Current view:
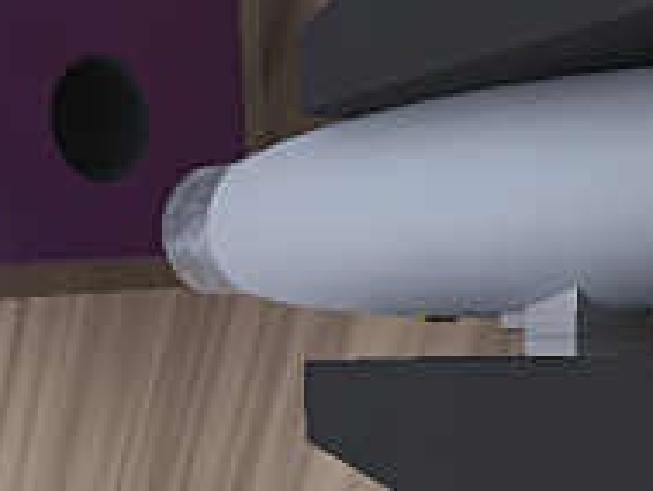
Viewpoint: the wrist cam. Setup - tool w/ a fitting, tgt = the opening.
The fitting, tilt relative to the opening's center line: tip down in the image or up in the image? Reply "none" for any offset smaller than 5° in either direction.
none
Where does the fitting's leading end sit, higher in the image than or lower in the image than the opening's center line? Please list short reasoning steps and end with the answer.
Tip at (209, 231), opening at (101, 118)
Gap along the axis ≈ 11.1 mm
Pushed straight in, it lands at (109, 242)
Its miss has a component of 123.4 px down in the image
Scale that way ≈ 12.02 px/mm
Offset = 123.4 / 12.02 = 10.3 mm
=> lower
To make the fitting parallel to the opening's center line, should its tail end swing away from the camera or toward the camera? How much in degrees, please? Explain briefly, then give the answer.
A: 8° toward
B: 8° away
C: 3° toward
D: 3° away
If it were straight, the fitting would be seen about 46° from end-on
It's seen about 43° from end-on
Its tail end leans 46 - 43 = 3° toward the camera, so its tip points away from the camera
=> D
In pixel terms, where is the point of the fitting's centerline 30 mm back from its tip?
(605, 193)
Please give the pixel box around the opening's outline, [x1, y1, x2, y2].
[55, 60, 145, 177]
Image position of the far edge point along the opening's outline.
(145, 112)
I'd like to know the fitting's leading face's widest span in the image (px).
119 px
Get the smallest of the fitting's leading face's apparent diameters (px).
91 px
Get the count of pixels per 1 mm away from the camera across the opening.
9.2
